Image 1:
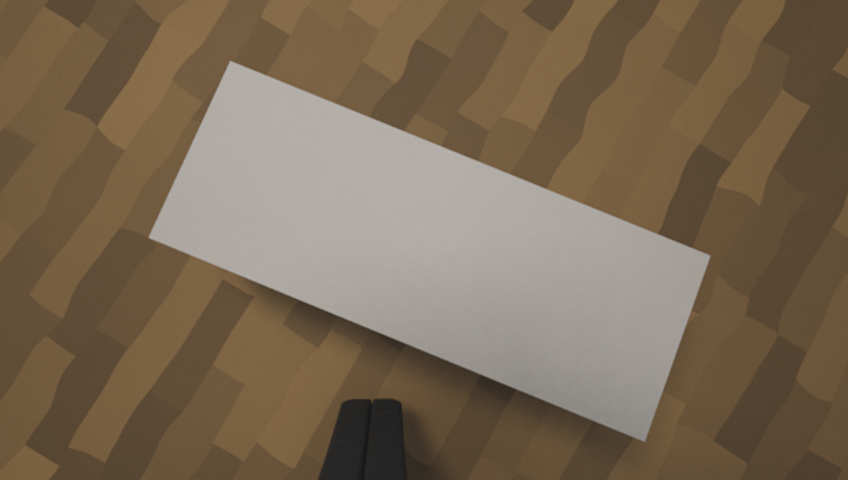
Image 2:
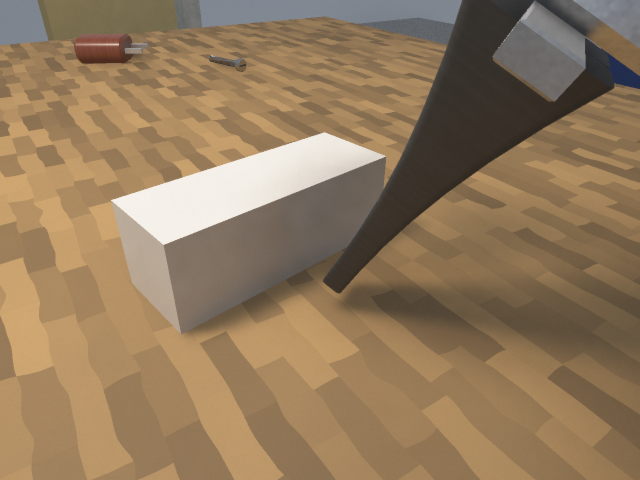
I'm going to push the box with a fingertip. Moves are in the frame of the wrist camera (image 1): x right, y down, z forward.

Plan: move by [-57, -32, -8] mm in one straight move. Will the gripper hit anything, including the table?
No.
